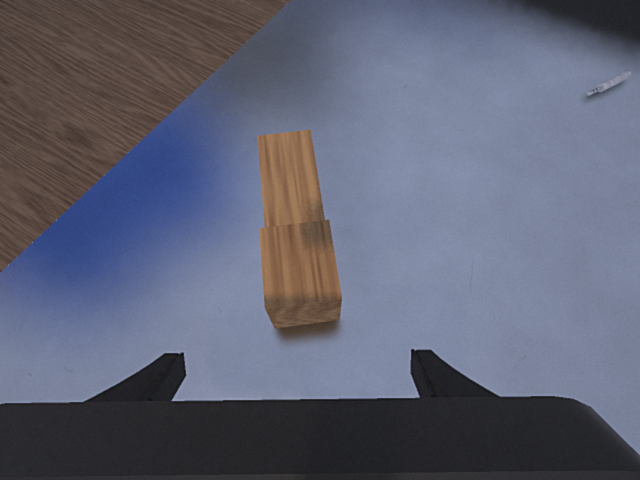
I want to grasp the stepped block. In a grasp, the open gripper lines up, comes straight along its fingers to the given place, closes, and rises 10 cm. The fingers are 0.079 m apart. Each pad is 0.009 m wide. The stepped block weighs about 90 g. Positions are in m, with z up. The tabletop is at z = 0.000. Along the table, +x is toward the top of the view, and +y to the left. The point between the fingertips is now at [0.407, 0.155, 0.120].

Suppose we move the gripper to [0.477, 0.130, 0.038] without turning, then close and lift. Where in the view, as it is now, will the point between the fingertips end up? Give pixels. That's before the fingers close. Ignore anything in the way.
[350, 266]

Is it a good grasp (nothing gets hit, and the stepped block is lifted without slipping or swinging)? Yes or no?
No

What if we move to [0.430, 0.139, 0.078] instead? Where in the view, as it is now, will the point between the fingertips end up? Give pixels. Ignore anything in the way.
[339, 326]

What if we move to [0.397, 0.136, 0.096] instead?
[349, 398]
